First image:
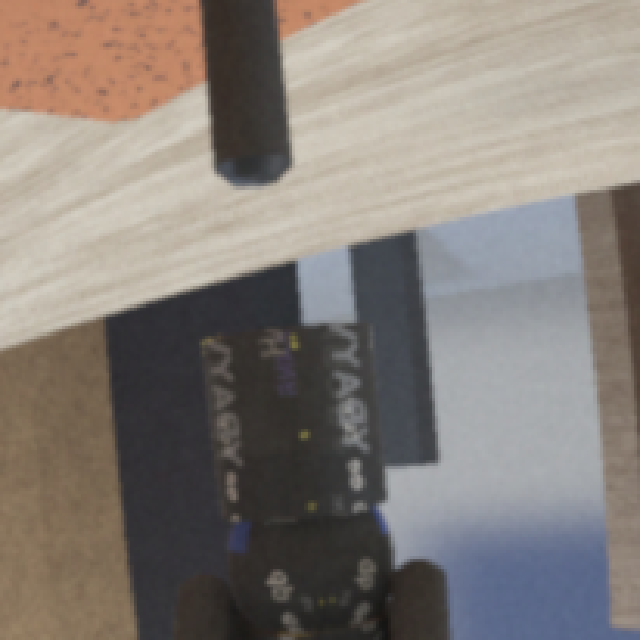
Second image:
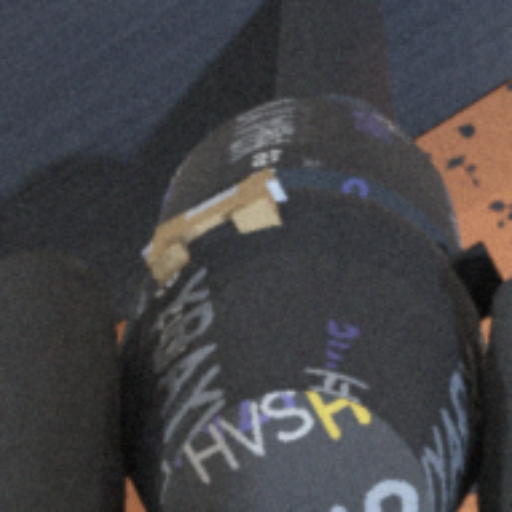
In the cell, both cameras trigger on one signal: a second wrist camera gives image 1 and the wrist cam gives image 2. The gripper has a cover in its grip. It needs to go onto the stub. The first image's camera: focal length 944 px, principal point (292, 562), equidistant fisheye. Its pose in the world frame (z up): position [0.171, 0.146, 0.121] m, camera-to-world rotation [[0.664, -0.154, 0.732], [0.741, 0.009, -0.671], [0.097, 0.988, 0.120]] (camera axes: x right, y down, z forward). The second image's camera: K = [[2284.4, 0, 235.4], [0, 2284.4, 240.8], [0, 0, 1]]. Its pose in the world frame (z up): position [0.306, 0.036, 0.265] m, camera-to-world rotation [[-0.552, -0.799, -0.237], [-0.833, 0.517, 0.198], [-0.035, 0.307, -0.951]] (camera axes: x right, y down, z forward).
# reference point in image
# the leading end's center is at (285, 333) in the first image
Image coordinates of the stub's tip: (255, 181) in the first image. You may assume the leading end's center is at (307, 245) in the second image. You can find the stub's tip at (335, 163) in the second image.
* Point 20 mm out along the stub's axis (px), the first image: (269, 326)
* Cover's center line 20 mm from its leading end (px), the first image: (302, 484)
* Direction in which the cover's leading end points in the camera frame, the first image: [-0.11, -0.98, -0.17]
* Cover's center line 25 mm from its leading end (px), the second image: (303, 347)
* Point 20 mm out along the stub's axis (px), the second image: (336, 237)
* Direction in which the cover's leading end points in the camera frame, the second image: [0.04, -0.25, 0.97]
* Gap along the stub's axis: 21.1 mm
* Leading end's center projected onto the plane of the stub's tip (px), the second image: (309, 166)
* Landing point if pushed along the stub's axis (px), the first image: (270, 178)
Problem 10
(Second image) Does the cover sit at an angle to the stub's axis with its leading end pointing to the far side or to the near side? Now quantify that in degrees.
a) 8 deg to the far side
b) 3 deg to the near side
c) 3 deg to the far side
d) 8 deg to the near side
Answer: c
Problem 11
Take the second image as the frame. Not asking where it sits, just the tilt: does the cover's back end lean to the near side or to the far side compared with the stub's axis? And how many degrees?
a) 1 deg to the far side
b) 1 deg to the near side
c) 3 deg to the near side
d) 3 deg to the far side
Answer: c
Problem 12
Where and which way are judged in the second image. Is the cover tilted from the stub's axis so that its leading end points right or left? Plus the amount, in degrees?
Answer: 0 deg
